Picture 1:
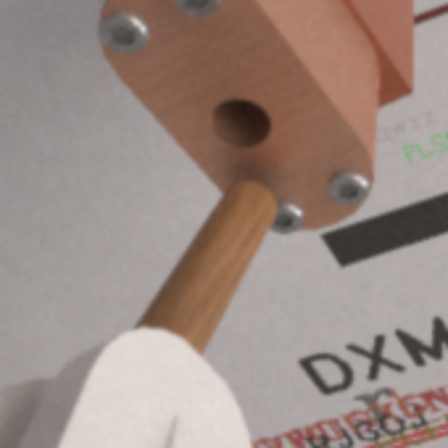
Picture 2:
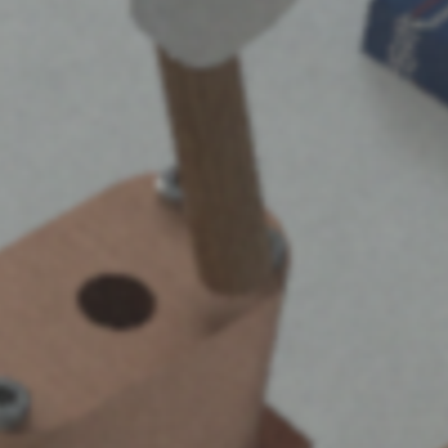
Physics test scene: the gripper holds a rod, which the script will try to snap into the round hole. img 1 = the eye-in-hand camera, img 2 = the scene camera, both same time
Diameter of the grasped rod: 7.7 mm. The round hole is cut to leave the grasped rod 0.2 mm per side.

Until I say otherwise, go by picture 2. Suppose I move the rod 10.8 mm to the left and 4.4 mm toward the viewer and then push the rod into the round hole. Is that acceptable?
No. Swing the rod's tail end 12 deg to the right and 11 deg away from the viewer, pivoting on its tip. Then make that move, and slide it straight in.

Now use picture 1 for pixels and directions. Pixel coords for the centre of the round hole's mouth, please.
(240, 123)

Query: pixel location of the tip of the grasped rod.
(249, 206)

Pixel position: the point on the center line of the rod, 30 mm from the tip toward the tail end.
(177, 326)

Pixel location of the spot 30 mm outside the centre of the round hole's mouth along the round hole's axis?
(202, 287)

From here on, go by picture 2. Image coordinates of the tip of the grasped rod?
(234, 264)

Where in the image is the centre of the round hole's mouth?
(116, 301)

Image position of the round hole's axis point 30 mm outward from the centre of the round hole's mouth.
(150, 75)

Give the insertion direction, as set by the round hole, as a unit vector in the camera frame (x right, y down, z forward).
[-0.07, 0.64, 0.77]

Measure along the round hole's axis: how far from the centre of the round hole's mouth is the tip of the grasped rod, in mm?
3.2 mm

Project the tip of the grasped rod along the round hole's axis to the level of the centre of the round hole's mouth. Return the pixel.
(230, 287)

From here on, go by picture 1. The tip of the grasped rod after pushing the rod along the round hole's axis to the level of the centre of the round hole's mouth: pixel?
(252, 191)

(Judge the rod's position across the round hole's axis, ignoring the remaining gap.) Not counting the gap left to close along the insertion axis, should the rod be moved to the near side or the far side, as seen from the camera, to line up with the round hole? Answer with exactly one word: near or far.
near
